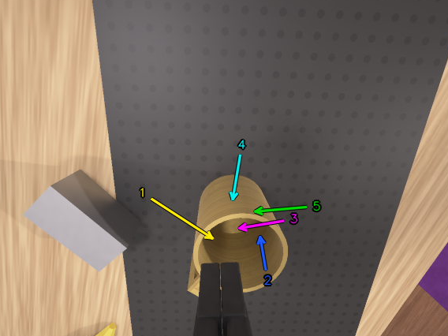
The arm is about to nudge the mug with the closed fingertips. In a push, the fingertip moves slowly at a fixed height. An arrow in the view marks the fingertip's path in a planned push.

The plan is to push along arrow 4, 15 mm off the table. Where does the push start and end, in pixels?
From (240, 155) to (232, 199)

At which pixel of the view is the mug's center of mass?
(230, 227)

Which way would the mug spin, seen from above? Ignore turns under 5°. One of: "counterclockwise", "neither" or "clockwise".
neither
